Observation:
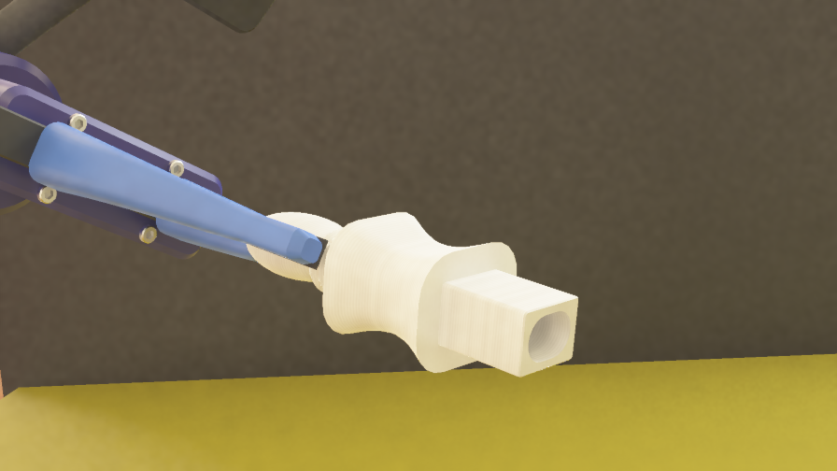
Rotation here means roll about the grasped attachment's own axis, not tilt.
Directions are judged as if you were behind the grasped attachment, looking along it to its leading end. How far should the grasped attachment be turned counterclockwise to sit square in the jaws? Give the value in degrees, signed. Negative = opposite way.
27
